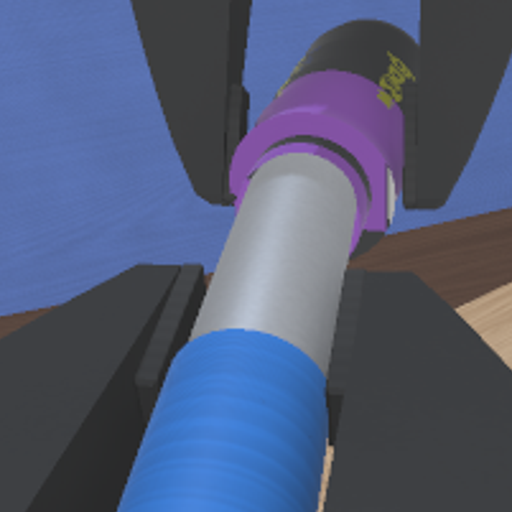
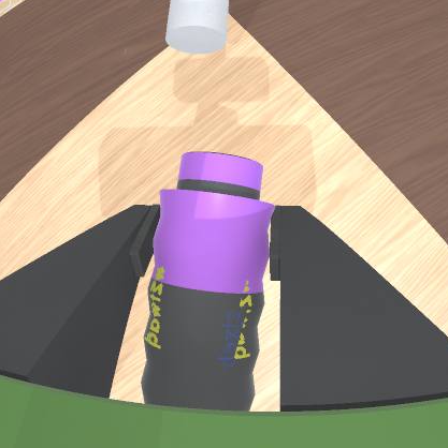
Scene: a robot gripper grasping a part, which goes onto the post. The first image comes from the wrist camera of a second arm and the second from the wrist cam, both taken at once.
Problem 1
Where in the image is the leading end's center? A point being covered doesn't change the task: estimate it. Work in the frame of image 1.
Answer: (296, 219)
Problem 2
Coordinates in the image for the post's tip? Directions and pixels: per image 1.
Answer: (301, 203)
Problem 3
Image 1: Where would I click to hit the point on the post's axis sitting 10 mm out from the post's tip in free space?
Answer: (310, 170)
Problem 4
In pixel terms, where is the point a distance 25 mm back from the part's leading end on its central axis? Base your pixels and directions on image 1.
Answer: (329, 155)
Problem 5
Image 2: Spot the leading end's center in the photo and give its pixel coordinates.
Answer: (222, 161)
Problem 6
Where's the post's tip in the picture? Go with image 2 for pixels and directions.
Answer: (195, 40)
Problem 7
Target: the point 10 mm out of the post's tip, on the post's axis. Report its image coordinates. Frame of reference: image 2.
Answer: (192, 77)
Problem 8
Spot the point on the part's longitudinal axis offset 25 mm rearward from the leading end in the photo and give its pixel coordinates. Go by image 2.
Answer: (210, 255)
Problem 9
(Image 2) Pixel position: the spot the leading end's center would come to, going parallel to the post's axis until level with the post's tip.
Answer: (225, 68)
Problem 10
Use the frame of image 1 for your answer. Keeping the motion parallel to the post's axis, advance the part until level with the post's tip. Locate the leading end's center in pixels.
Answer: (272, 308)
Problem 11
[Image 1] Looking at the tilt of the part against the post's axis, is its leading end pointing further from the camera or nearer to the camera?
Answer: Further
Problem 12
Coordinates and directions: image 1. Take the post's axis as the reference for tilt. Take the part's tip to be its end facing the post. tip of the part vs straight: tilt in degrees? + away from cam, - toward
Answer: +2.6°
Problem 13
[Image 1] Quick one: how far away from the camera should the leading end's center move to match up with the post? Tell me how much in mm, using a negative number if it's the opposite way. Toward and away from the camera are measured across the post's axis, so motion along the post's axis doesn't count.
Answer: -18
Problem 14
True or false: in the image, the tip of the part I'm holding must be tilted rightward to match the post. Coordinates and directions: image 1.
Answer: True
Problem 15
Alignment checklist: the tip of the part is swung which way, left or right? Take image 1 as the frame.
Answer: left
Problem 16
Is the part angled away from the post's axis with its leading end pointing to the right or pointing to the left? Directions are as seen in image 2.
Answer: Right
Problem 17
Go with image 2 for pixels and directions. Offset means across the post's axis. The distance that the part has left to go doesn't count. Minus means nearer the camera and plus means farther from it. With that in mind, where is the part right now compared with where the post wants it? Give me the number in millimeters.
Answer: +16 mm
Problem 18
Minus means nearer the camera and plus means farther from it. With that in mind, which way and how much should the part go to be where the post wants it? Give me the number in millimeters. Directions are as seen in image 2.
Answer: -16 mm
